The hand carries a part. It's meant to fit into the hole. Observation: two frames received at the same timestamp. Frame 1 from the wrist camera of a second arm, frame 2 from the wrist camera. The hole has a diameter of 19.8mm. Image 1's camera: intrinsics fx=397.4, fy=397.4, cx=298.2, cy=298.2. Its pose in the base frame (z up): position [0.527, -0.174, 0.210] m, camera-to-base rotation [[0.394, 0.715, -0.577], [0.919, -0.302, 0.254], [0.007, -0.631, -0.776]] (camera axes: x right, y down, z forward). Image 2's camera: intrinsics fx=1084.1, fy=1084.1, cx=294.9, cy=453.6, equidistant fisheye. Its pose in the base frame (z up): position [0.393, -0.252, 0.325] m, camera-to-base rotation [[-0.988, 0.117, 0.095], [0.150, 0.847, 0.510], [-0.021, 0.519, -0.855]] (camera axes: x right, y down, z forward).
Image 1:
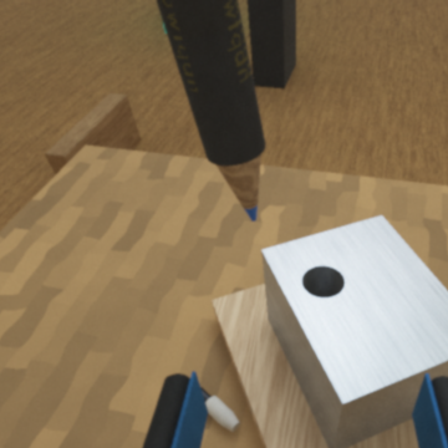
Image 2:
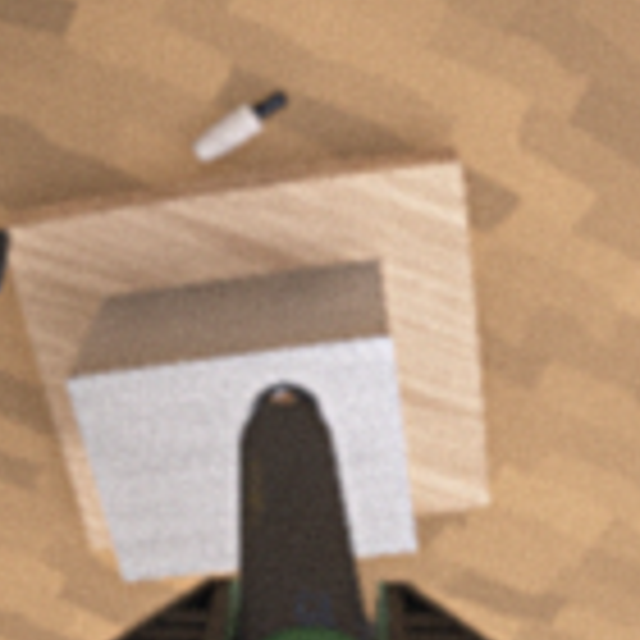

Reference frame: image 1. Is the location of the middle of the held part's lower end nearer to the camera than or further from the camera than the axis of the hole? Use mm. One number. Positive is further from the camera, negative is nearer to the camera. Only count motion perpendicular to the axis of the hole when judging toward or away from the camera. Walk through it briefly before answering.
Image 1: leading end at (253, 219), hole at (323, 281)
Image 2: leading end at (281, 393), hole at (286, 415)
Let g be the gap along the axis, d the offset away from image 1's camera, and s the offset to the right in image 1
s ≈ -27.9 mm
In image 1 it looks 20.3 mm out along the axis: 0.67 g + 0.74 d + 0.09 s = 20.3
In image 2 it looks -1.2 mm across the axis (right is positive): 0.98 d - 0.18 s = -1.2
Solving: g = 41.1 mm, d = -6.3 mm
Answer: -6.3
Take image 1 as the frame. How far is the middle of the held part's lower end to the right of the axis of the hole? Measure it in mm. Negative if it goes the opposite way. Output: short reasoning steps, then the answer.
Leading end at (253, 219), hole at (323, 281)
Gap along the axis ≈ 41.2 mm
Pushed straight in, it lands at (261, 292)
Its miss has a component of 62.0 px to the left
Scale that way ≈ 2.22 px/mm
Offset = 62.0 / 2.22 = 27.9 mm
Answer: -27.9
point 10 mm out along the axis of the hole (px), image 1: (324, 266)
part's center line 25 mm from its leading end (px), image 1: (237, 156)
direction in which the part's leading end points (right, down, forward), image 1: [0.12, 0.65, 0.75]
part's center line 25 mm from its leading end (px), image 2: (285, 439)
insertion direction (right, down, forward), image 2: [0.02, -0.52, 0.85]
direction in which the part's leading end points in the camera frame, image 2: [-0.04, -0.42, 0.91]
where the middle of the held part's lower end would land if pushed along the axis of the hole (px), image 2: (287, 316)
